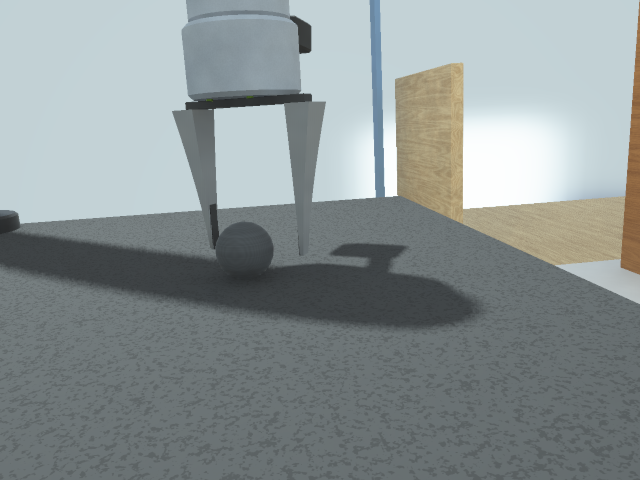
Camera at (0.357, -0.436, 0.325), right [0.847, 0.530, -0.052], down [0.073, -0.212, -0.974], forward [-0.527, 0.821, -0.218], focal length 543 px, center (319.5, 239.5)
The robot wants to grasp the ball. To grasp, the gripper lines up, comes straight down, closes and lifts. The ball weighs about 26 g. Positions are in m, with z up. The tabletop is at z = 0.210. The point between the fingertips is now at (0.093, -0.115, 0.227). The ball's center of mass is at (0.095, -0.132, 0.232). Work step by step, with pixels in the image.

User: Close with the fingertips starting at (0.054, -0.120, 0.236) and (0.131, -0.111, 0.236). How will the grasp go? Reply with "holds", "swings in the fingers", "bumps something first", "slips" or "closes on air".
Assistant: Open fingertips: (215, 237) and (300, 242)
Their height above the table: 0.026 m
Way in: clear.
The fingers overlap it by 0.013 m from their tips.
They meet a corner or a slope.
That's too steep for friction to hold.
Answer: slips
